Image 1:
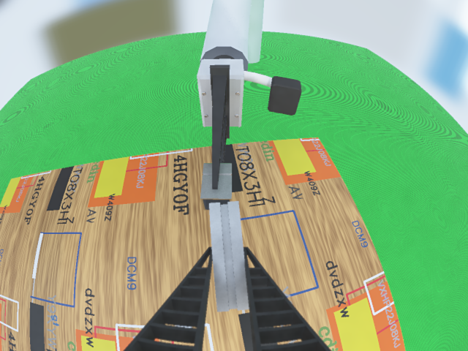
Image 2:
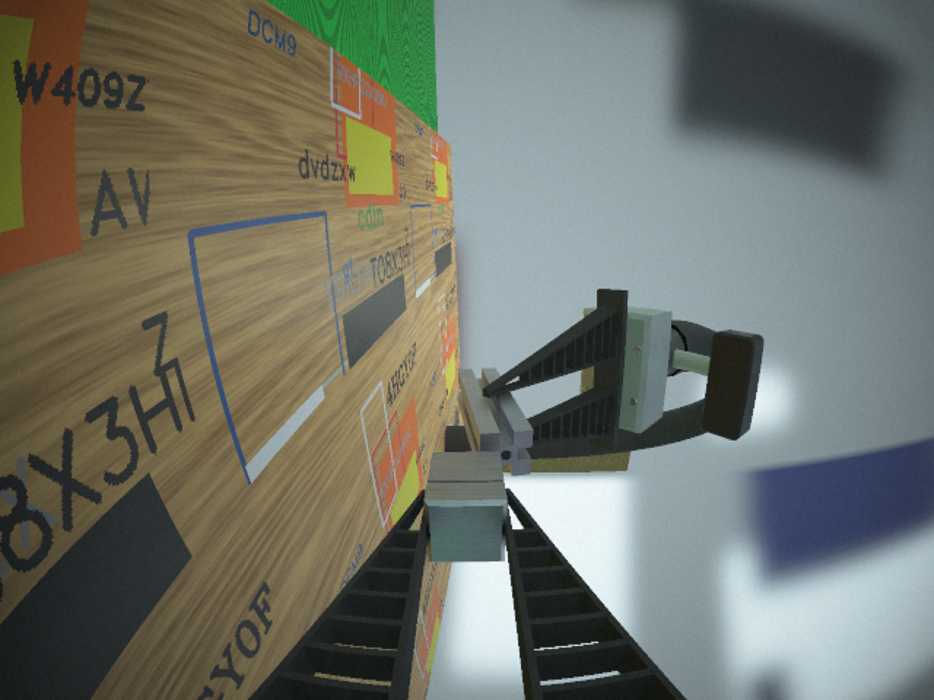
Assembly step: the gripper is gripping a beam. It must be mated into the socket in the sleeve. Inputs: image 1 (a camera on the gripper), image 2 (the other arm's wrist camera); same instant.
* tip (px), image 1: [224, 206]
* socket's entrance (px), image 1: [216, 204]
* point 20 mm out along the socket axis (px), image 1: [215, 228]
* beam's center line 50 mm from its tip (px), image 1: [230, 276]
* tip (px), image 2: [506, 455]
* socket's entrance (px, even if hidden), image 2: [466, 480]
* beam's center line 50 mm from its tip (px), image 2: [483, 402]
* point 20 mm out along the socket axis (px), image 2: [466, 456]
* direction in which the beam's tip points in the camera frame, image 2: [0.13, 0.28, -0.95]
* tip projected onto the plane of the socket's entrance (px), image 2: [508, 464]
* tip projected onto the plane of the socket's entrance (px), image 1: [224, 196]
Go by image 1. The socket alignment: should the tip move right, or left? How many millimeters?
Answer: left, 5.6 mm
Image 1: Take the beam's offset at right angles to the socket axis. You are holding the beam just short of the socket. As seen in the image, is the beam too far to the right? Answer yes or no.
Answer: Yes
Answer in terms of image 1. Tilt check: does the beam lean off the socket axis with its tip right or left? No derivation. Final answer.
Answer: left
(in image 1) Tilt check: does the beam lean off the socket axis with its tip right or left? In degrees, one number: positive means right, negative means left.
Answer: -6
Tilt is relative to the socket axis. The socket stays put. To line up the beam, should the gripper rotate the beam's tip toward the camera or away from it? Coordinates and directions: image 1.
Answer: Rotate the tip 7° away from the camera.
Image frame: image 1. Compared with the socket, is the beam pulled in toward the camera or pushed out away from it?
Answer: Pulled in
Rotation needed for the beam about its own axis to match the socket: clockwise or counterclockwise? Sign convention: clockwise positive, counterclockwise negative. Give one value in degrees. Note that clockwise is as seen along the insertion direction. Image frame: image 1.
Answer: 0
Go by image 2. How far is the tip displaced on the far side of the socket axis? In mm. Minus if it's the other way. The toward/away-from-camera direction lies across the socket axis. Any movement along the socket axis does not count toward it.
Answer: -5.0
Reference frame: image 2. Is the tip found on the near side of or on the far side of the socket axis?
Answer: near side
